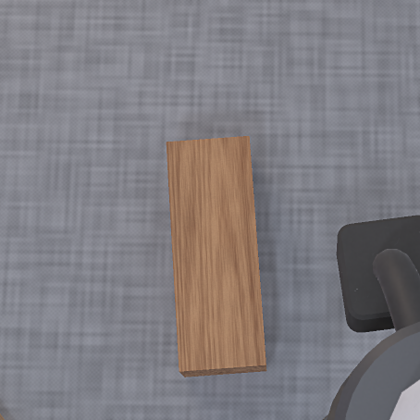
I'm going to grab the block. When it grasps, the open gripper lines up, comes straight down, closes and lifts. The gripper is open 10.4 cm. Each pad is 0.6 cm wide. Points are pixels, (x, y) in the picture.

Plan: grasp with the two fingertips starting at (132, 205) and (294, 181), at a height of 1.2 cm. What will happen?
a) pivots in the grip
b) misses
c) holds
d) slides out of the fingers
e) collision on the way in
c
